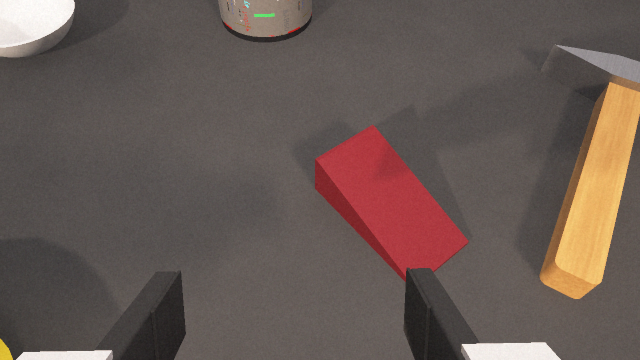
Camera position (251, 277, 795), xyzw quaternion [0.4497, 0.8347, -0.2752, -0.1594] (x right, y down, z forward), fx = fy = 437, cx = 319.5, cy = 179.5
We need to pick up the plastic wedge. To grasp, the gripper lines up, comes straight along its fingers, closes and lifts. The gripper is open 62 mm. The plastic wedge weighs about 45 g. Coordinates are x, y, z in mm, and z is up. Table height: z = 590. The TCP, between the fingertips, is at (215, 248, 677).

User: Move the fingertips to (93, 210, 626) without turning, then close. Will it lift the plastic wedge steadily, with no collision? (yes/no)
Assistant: no

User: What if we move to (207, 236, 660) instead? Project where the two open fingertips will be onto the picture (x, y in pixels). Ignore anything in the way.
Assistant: (187, 285) and (376, 282)

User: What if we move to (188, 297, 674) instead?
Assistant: (385, 324) and (602, 320)

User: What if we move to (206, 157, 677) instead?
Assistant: (12, 146) and (188, 145)

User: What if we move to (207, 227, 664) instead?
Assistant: (163, 264) and (352, 262)

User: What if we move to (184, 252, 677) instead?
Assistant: (262, 229) and (459, 227)

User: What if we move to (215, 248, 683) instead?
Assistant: (178, 294) and (408, 291)
